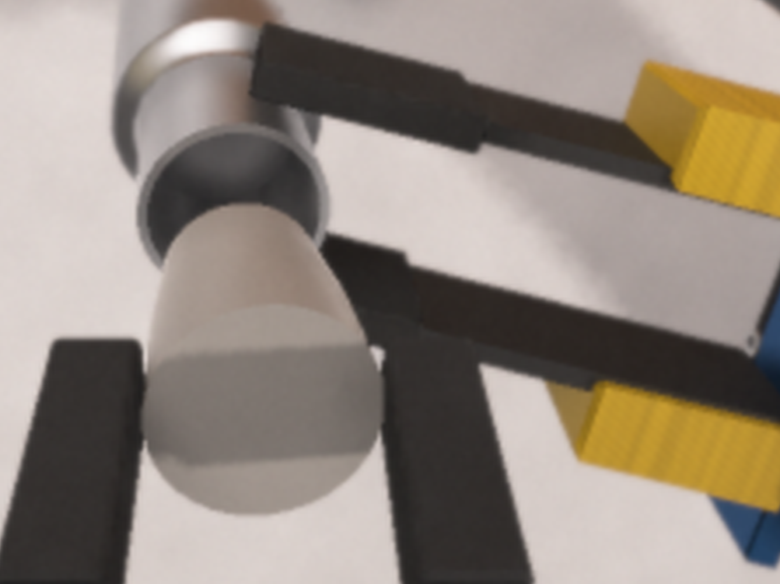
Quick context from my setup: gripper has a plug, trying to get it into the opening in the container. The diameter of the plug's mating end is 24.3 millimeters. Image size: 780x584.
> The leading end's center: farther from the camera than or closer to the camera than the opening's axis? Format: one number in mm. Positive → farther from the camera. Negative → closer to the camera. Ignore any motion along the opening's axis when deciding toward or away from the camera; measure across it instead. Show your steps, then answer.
Leading end at (240, 274), opening at (234, 213)
Gap along the axis ≈ 10.4 mm
Pushed straight in, it lands at (233, 234)
Its miss has a component of 20.4 px farther from the camera
Scale that way ≈ 6.3 px/mm
Offset = 20.4 / 6.3 = 3.2 mm
So: 3.2
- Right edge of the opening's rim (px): (320, 196)
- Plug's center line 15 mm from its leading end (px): (253, 344)
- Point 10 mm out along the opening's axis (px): (241, 250)
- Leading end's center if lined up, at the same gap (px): (241, 252)
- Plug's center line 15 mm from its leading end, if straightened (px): (252, 346)
